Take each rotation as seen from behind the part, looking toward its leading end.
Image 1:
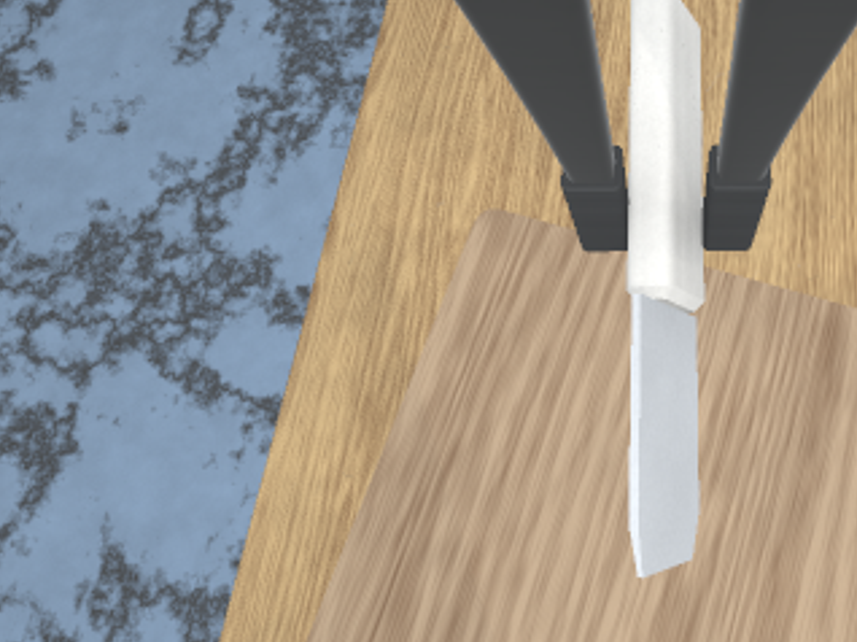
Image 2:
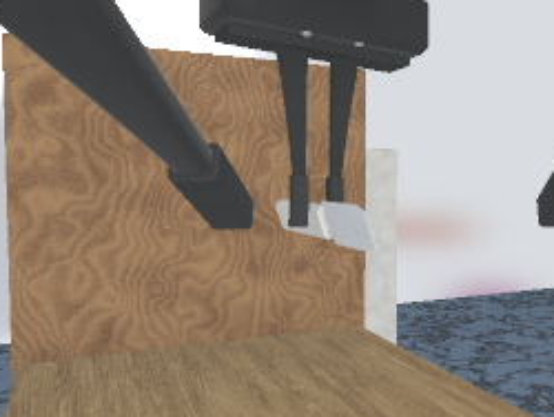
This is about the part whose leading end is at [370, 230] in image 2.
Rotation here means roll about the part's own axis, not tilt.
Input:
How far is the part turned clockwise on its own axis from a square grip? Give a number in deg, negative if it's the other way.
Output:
23
